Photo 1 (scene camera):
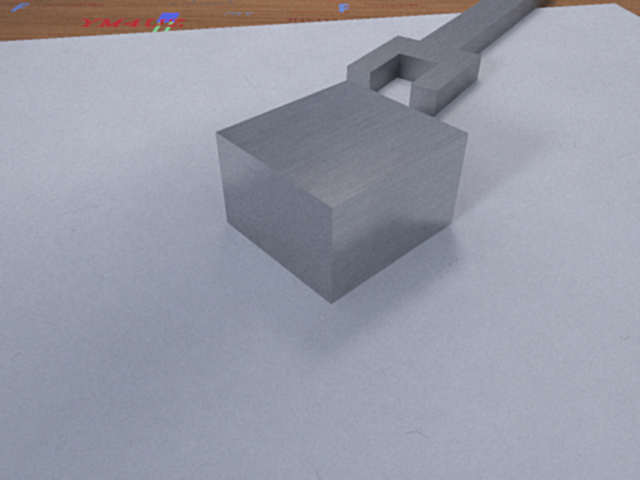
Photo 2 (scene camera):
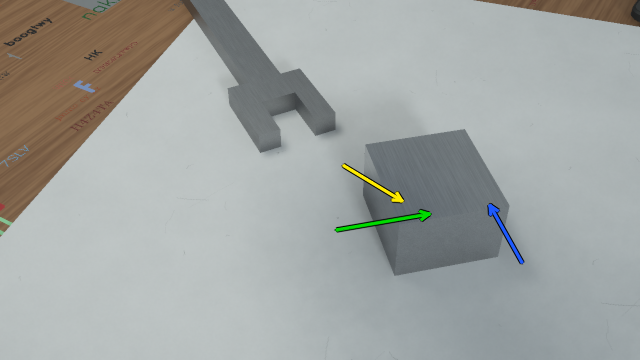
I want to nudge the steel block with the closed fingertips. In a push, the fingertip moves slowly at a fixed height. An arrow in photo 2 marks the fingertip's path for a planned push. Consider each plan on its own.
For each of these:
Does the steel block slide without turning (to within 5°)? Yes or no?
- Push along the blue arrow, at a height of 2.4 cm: No
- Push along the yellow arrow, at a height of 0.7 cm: No
